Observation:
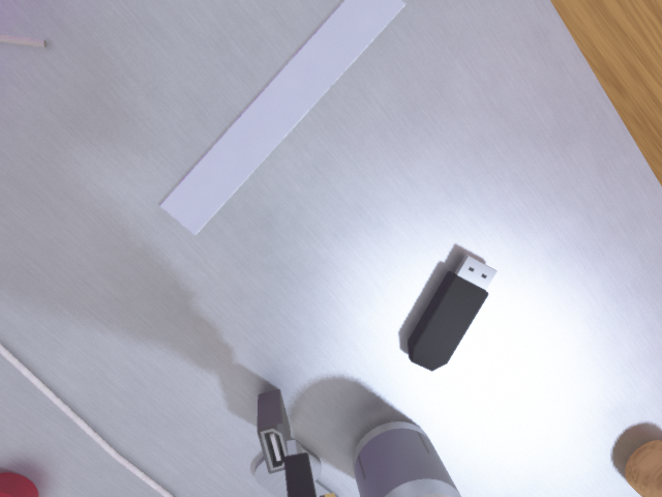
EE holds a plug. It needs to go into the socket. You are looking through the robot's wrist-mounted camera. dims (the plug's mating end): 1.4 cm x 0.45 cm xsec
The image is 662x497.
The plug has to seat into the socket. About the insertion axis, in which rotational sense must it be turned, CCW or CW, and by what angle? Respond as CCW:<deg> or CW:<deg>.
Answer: CCW:8
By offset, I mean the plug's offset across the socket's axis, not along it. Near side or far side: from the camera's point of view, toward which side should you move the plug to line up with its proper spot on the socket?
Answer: Far side
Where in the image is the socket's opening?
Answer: x=275, y=449
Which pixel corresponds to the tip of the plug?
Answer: x=295, y=458
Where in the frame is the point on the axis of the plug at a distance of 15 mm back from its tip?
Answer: x=300, y=491
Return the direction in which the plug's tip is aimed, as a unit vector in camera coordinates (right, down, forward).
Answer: [-0.18, -0.20, 0.96]
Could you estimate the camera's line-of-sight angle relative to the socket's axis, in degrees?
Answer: 37°
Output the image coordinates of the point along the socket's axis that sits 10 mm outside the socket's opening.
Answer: x=276, y=468
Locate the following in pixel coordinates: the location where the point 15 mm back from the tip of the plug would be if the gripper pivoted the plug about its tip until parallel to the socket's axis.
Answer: x=298, y=492
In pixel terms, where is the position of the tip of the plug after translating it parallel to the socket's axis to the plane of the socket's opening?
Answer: x=293, y=436
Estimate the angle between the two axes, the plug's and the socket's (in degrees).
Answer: 2°
